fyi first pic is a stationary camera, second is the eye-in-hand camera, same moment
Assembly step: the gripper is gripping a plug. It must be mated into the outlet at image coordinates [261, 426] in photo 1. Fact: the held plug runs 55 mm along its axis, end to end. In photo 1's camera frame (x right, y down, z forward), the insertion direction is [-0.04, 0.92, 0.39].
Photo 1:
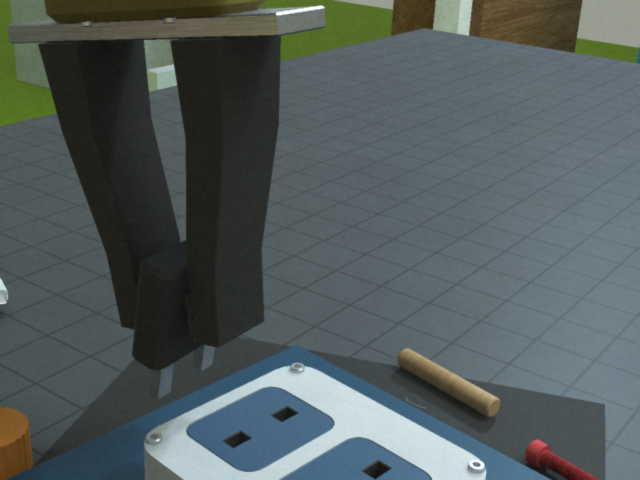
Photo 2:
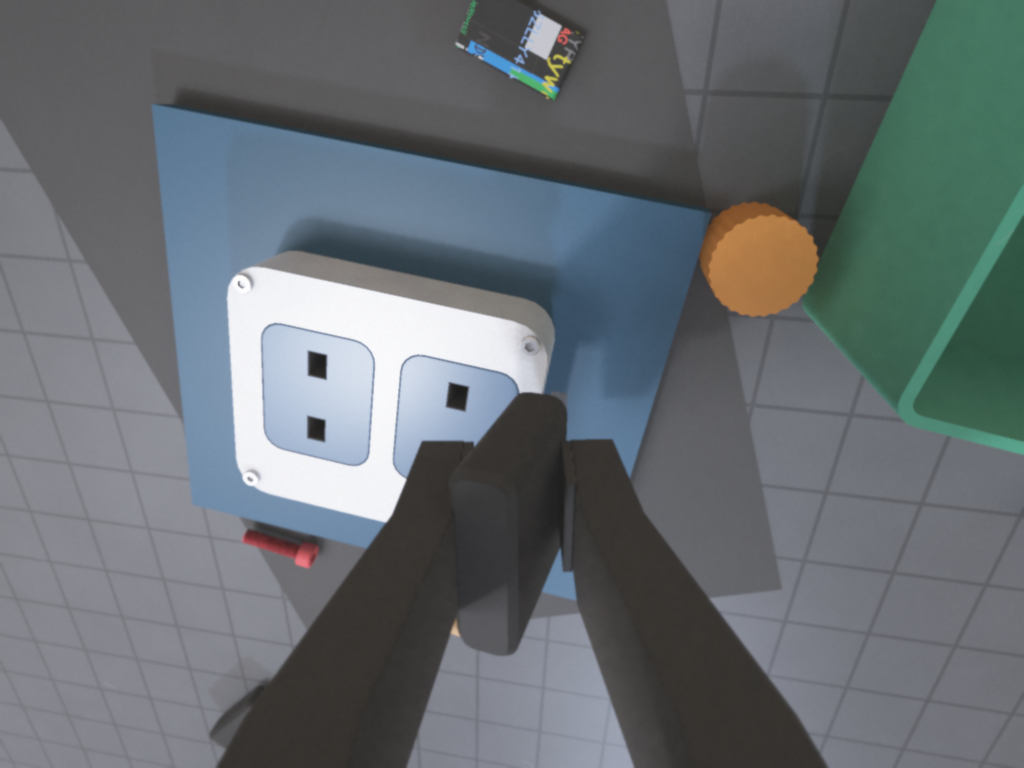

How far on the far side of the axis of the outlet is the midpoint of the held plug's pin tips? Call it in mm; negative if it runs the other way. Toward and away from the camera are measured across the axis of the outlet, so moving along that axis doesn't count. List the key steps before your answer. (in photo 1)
Photo 1: tip at (181, 379), outlet at (261, 426)
Photo 2: tip at (558, 439), outlet at (452, 429)
Let g be the gap along the axis, d the offset away from photo 1's camera, and s the offset to the right in photo 1
s ≈ -27.4 mm
In photo 1 it looks 15.6 mm out along the axis: 0.82 g + 0.57 d + 0.03 s = 15.6
In photo 2 it looks 26.7 mm across the axis (right is positive): 0.91 d - 0.41 s = 26.7
Solving: g = 8.2 mm, d = 17.0 mm
=> +17.0
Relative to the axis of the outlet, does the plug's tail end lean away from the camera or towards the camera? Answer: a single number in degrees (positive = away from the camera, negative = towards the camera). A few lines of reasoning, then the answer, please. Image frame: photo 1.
If it were straight, the plug would be seen about 58° from end-on
It's seen about 51° from end-on
Its tail end leans 58 - 51 = 7° towards the camera, so its tip points away from the camera
=> -7
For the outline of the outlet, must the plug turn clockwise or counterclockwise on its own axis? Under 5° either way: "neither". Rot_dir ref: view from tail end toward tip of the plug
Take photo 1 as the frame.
Clockwise
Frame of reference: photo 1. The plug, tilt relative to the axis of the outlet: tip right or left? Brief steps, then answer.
Tip at (181, 379)
20 mm back along its center line: (187, 334)
If it were straight, that would be at (180, 329)
The difference has a component of 7.2 px right
At about 2.96 px/mm, that's 7.2 / 2.96 = 2.4 mm
Its tail end leans asin(2.4 / 20) = 7° that way, so its tip points left
=> Left
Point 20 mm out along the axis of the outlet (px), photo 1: (262, 375)
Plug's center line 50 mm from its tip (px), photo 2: (492, 556)
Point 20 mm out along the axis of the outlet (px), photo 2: (433, 466)
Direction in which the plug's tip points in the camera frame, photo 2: [0.33, -0.38, 0.86]
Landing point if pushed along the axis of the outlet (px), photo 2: (561, 424)
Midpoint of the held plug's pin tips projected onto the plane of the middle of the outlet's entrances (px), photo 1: (181, 399)
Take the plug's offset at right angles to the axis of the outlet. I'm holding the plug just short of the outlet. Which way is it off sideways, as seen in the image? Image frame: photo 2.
Right.
